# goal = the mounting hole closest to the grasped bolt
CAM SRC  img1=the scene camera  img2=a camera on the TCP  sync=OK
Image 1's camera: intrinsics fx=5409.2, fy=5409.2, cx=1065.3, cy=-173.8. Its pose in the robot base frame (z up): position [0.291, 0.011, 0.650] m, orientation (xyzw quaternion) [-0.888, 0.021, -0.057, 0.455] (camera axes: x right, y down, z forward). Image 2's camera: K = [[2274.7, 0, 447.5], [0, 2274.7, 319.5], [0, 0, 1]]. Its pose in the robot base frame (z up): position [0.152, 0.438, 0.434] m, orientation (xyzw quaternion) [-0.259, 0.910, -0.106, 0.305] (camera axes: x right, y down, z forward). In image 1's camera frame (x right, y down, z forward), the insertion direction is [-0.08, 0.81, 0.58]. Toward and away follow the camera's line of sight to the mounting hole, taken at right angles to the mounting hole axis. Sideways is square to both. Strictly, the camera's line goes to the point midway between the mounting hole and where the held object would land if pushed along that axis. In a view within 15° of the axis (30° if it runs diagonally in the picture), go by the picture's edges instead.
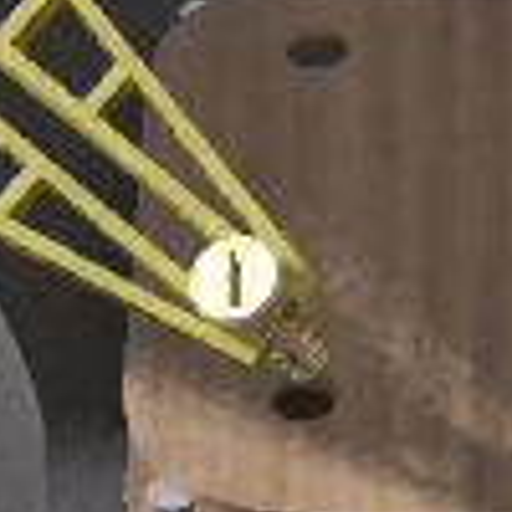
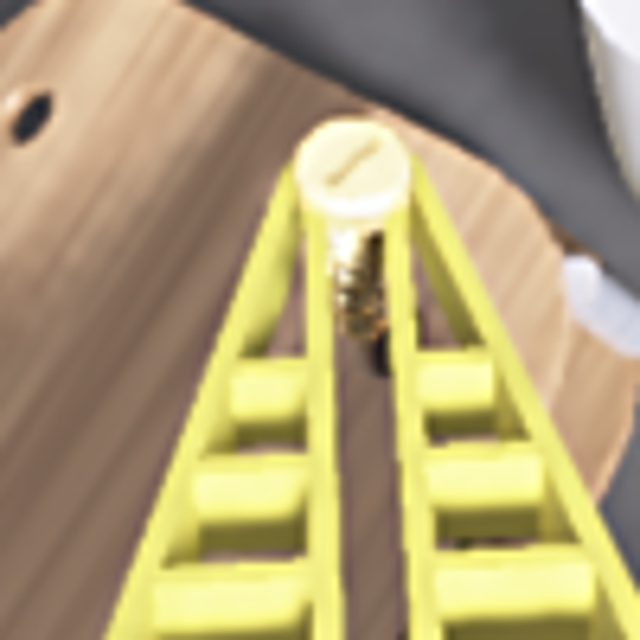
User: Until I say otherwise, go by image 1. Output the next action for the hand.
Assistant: Tilt the grasped bolt's back end 17° right and 27° away from the camera, pivoting on its tip. Then push it straight in.
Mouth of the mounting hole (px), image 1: (303, 395)
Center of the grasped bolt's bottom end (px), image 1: (303, 359)
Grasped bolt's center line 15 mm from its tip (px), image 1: (258, 307)
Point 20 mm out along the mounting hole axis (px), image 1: (303, 247)
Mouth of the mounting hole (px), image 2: (389, 338)
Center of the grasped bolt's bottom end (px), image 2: (360, 318)
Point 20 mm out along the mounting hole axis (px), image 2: (265, 256)
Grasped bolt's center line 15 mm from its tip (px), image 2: (355, 219)
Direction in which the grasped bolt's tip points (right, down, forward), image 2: [0.00, 0.55, 0.83]
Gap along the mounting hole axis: 5.0 mm
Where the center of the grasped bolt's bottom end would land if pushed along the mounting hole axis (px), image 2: (389, 338)
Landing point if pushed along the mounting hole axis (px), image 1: (303, 395)
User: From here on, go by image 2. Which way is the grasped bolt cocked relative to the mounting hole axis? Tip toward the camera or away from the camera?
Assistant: Away
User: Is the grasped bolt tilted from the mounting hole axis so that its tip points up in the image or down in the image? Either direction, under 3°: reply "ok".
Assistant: Down
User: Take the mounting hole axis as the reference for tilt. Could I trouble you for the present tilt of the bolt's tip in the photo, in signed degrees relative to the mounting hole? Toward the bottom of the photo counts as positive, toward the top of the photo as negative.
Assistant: +27°
